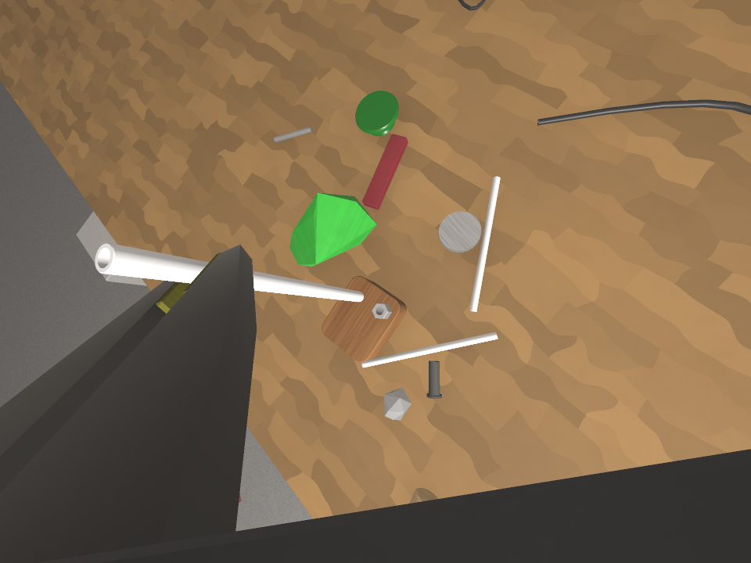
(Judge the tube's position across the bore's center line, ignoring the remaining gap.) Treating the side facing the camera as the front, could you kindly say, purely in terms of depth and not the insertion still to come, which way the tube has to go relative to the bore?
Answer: Toward the back

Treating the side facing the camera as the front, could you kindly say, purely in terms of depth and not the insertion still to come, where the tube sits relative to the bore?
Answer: In front of it

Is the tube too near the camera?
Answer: Yes

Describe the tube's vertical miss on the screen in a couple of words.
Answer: Too far up

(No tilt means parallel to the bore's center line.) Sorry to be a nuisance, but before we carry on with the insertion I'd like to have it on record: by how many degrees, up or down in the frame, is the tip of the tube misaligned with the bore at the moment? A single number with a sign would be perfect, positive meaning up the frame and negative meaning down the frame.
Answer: +2°

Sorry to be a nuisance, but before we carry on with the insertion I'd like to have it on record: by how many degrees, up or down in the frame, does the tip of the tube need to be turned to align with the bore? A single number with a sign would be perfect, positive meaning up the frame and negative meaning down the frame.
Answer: -2°

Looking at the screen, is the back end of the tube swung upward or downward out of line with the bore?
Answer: downward

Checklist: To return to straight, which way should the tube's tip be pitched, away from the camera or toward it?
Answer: The tip should be pitched 4° away from the camera.
